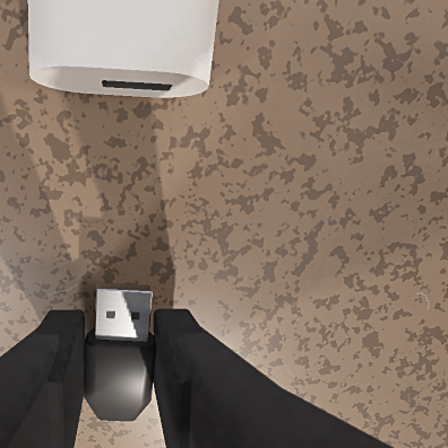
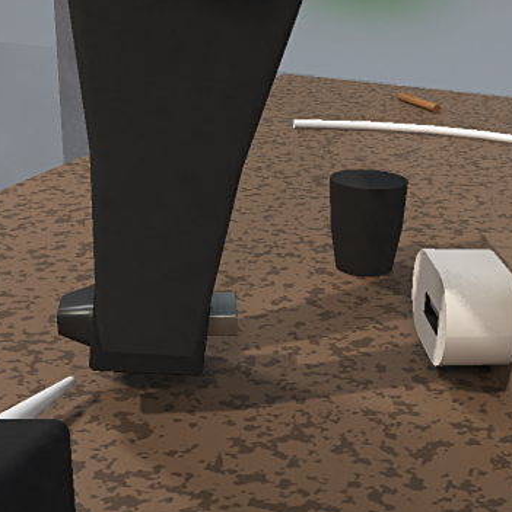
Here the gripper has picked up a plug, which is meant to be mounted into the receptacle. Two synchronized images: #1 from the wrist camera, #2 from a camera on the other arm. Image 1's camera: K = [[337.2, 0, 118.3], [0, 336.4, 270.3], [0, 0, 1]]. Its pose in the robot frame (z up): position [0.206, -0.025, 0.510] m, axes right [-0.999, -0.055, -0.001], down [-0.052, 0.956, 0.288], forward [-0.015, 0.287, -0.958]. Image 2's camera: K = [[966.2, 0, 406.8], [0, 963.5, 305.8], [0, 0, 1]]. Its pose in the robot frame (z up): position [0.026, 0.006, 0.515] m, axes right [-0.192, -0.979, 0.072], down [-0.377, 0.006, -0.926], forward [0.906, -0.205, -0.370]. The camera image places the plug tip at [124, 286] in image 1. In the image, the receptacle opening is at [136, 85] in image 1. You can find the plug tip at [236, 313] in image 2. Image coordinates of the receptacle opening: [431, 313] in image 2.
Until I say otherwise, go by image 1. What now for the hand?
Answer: It's lined up and straight, so push it straight in.
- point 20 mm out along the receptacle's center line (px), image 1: [129, 196]
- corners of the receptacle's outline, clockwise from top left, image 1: [101, 80], [173, 84], [168, 91], [102, 87]
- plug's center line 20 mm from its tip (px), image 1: [119, 367]
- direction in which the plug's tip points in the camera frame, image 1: [0.05, -0.96, -0.29]
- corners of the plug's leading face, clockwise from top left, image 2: [235, 292], [237, 314], [237, 336], [235, 312]
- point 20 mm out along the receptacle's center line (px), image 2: [334, 314]
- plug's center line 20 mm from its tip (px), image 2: [131, 314]
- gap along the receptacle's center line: 39.3 mm
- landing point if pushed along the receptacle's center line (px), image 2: [431, 312]
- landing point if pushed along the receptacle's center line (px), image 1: [137, 85]
